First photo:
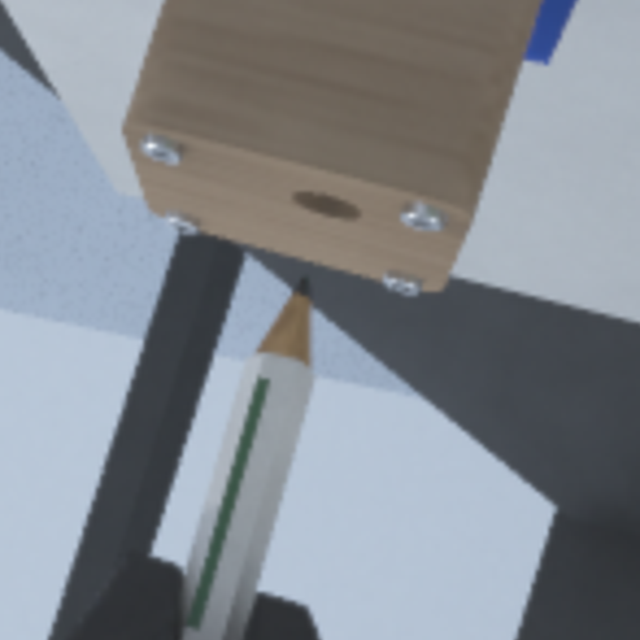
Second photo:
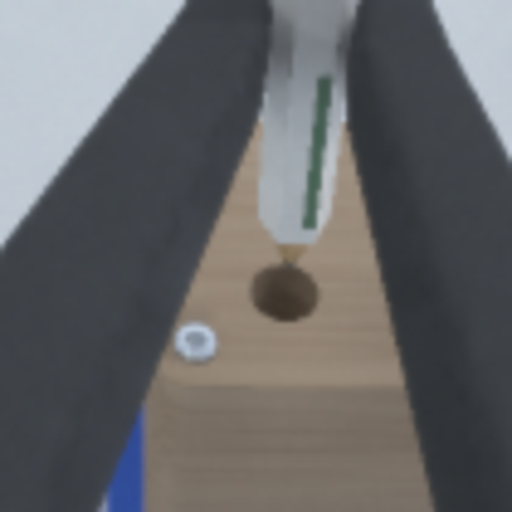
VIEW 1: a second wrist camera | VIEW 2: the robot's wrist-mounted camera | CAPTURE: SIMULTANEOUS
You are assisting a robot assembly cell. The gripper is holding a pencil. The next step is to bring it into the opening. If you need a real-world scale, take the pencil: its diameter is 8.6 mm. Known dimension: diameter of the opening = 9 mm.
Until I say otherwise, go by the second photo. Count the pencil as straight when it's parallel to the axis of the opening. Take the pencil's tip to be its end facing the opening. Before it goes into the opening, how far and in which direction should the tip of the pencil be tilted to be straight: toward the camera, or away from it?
9° toward the camera
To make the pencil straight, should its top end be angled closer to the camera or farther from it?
It should be angled farther from the camera.
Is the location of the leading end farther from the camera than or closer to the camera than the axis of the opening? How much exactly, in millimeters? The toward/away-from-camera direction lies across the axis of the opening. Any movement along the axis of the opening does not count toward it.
Closer, 3.5 mm
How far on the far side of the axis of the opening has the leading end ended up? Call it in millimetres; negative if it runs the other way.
-3.5
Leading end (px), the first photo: (306, 276)
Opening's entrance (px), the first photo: (327, 205)
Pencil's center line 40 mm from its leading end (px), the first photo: (218, 589)
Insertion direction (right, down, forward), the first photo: [0.31, -0.95, 0.05]
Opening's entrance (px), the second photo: (284, 292)
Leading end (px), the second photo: (288, 265)
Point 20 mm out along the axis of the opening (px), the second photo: (296, 189)
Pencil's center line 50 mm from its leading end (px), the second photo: (312, 19)
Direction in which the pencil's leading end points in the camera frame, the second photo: [0.03, 0.67, 0.74]
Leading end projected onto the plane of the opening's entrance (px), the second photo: (282, 315)
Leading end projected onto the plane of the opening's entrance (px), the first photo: (331, 198)
